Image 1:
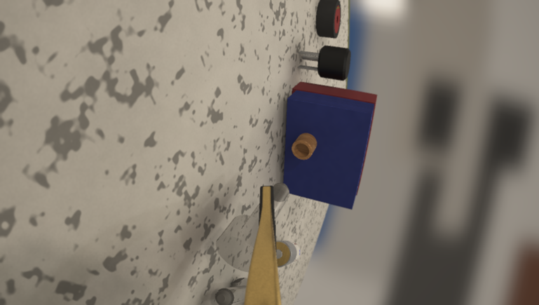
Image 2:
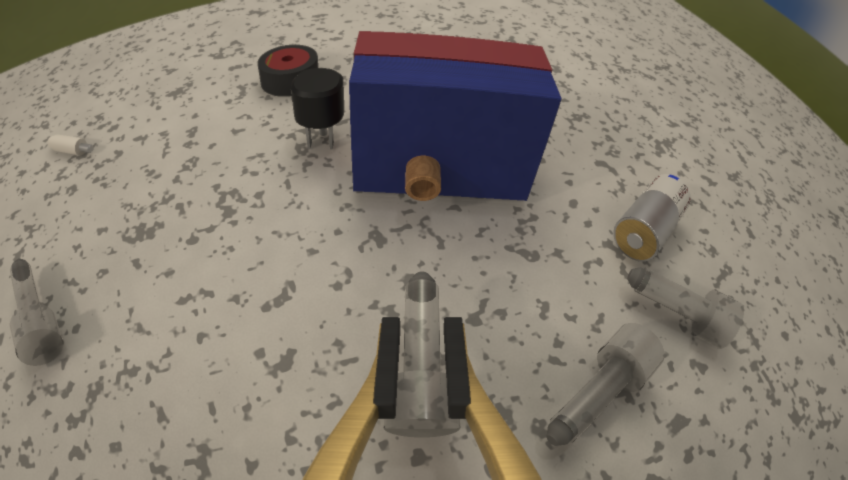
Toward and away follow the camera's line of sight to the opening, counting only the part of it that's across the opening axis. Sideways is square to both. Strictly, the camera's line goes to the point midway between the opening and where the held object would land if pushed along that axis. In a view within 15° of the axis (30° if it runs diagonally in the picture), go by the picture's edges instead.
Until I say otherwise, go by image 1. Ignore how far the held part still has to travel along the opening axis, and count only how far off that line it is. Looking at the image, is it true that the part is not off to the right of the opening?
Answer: No
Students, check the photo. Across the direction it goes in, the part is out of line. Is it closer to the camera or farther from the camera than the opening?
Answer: Closer
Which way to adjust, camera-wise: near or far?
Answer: Far.
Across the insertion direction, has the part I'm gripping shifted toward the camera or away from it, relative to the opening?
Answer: It has shifted toward the camera.
